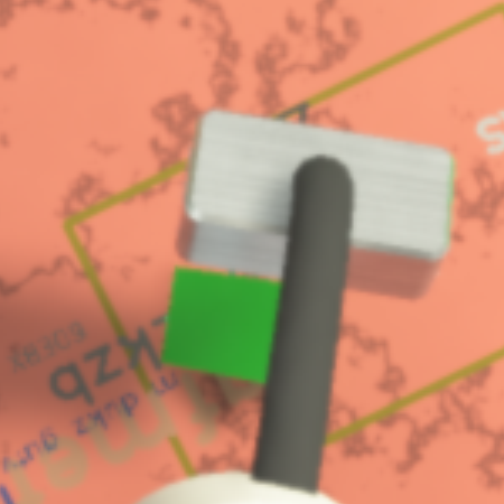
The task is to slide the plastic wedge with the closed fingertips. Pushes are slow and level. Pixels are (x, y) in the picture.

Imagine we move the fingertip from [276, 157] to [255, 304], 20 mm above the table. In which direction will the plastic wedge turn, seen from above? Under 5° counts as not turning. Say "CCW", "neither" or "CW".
neither
